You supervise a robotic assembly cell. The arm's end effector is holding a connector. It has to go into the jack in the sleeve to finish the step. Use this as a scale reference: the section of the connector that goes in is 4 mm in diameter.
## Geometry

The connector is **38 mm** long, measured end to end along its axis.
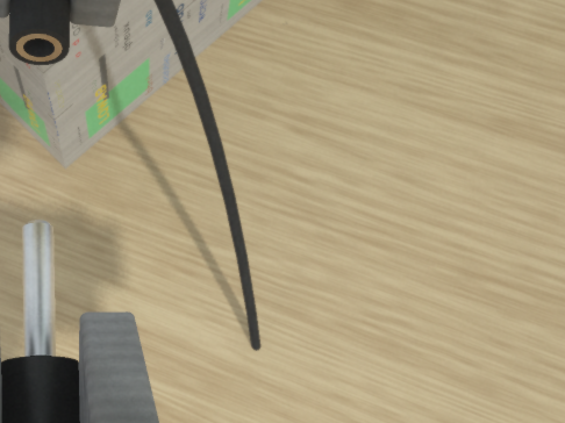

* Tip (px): [37, 223]
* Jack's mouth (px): [39, 47]
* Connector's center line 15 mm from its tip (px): [39, 339]
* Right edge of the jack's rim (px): [54, 48]
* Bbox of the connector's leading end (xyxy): [26, 219, 48, 227]
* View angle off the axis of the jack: 57°
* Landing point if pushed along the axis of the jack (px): [41, 38]

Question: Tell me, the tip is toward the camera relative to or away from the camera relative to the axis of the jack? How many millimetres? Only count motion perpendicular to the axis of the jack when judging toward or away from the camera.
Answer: 2 mm toward

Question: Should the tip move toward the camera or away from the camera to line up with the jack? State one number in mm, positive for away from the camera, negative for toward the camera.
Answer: 2
